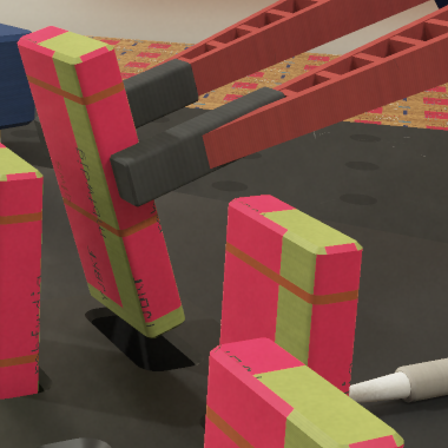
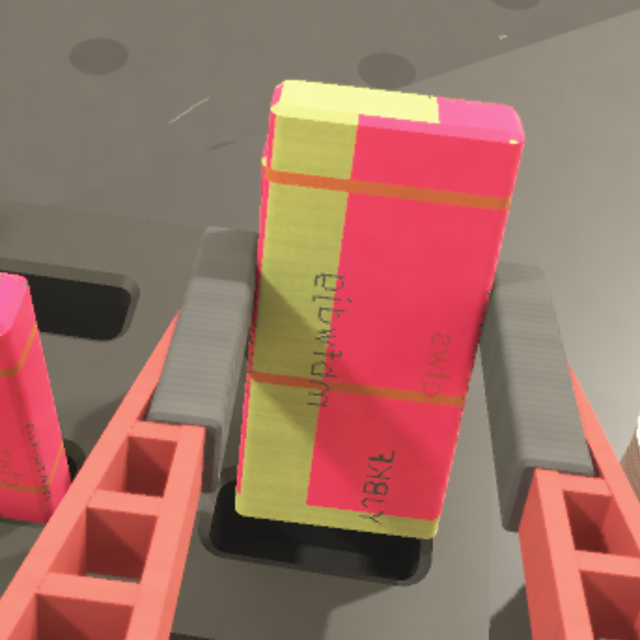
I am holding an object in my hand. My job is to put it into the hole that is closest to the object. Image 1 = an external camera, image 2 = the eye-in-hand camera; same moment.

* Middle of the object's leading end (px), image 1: x=137, y=309
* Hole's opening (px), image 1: x=141, y=335
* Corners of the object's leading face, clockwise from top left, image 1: x=94, y=296, x=123, y=282, x=183, y=323, x=152, y=339
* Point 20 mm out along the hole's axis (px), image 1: x=146, y=243
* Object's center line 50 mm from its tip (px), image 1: x=75, y=87
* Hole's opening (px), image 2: x=317, y=523
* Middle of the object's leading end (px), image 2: x=335, y=508
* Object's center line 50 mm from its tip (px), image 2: x=386, y=183
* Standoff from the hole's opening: 4.9 mm
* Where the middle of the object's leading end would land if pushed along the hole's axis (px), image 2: x=333, y=525
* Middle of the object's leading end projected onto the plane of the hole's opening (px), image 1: x=136, y=331
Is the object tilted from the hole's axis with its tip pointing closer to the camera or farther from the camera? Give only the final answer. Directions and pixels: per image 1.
Farther
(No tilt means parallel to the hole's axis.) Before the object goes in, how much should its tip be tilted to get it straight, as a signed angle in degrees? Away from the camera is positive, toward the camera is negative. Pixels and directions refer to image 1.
-7.9°
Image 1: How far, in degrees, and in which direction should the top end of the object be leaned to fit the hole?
15.9° to the right
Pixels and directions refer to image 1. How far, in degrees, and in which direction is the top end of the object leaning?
15.9° to the left
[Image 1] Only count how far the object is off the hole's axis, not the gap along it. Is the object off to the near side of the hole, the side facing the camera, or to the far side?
far
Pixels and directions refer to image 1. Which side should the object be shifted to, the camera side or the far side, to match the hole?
The camera side, 1.9 mm.
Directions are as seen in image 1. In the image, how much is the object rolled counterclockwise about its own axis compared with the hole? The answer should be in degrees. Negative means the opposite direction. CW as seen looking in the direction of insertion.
2.7
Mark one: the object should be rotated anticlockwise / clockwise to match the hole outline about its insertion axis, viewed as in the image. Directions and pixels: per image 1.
clockwise
